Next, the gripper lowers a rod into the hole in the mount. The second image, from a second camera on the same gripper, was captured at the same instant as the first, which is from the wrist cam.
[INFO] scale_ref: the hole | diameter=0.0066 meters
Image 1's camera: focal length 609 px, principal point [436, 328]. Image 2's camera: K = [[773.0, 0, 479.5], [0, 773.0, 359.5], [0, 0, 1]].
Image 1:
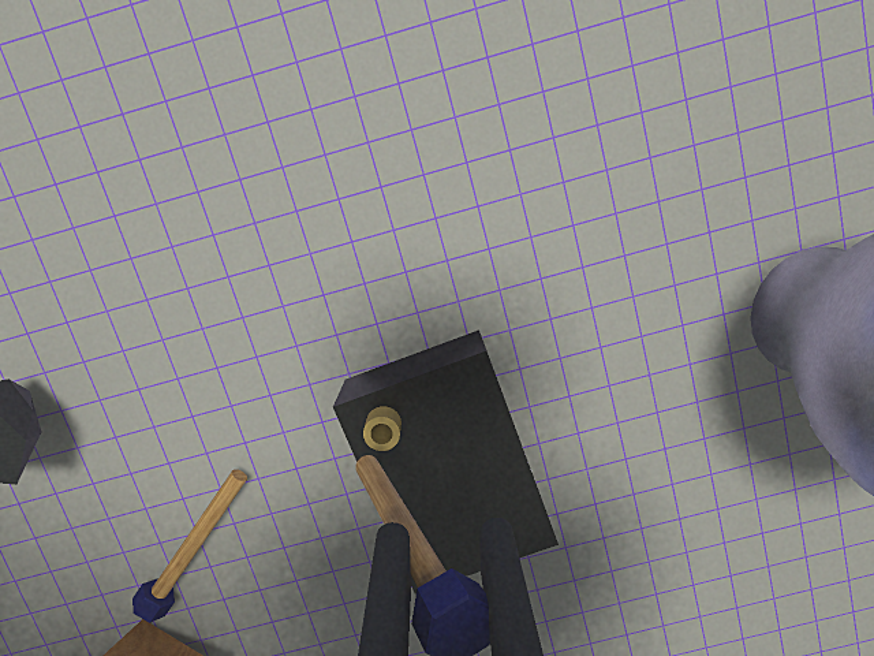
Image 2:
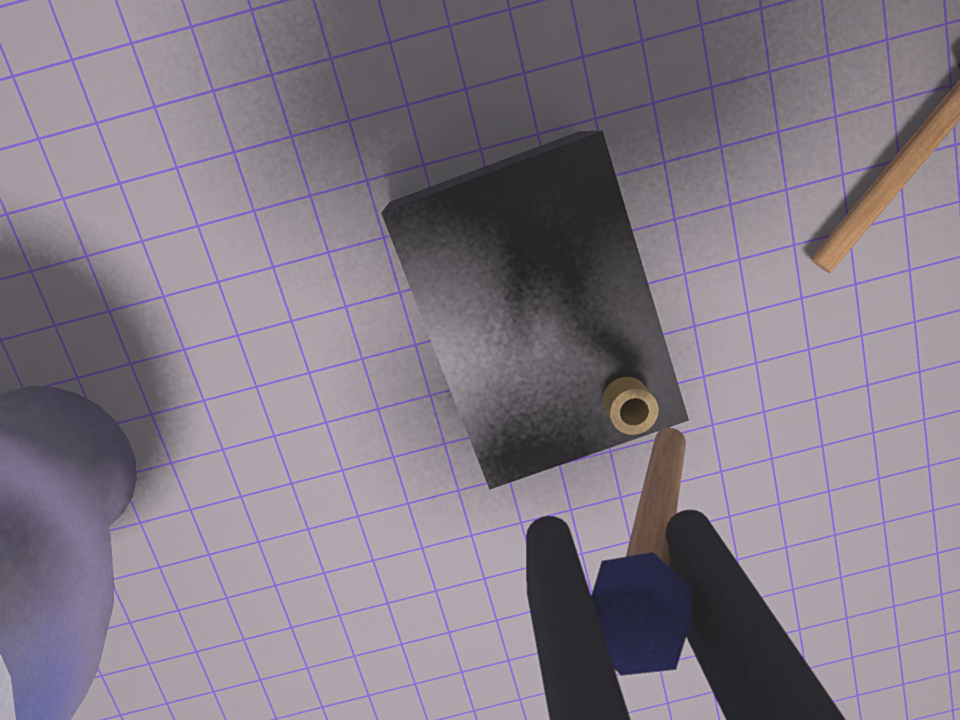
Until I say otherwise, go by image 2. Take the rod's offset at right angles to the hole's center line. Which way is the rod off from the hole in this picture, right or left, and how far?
Right, 2.4 mm
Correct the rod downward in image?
Yes
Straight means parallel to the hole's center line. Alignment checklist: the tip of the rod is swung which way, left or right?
right
